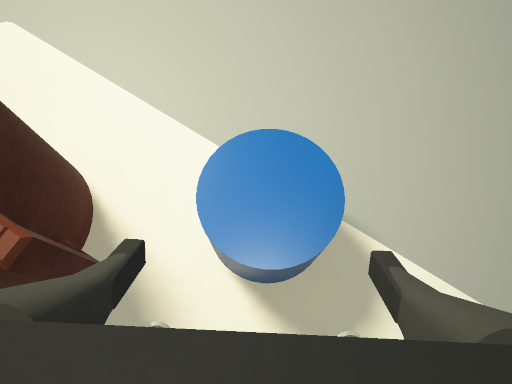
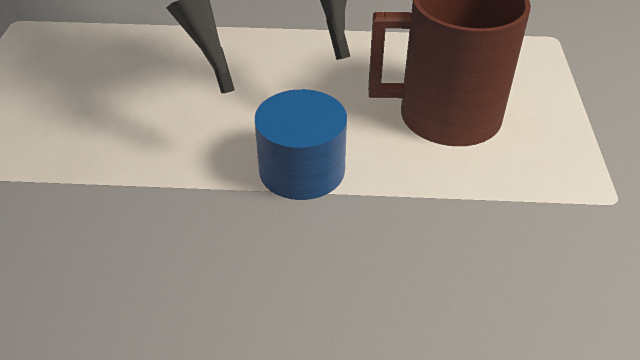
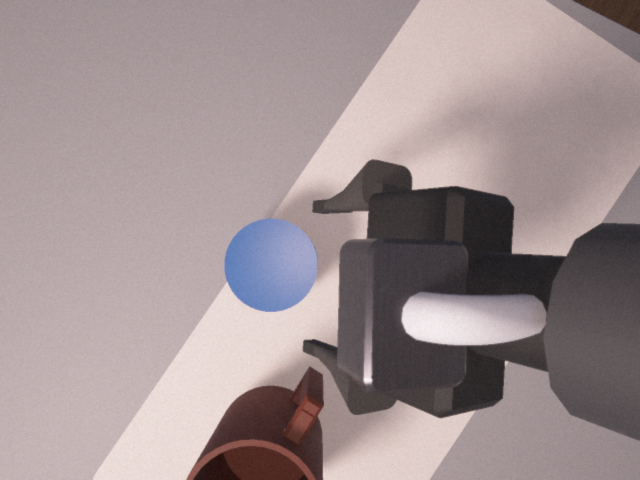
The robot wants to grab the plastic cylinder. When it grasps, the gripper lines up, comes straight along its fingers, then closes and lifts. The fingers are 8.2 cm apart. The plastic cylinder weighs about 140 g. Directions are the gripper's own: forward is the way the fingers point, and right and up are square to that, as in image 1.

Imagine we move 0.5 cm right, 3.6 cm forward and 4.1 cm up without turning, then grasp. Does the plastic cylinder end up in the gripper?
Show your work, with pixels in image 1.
Open fingertips: [178, 130] and [369, 138]
Their height above the table: 5.9 cm
Way in: clear.
Between the pads: nothing. They close 0.9 cm short of it.
Answer: No.
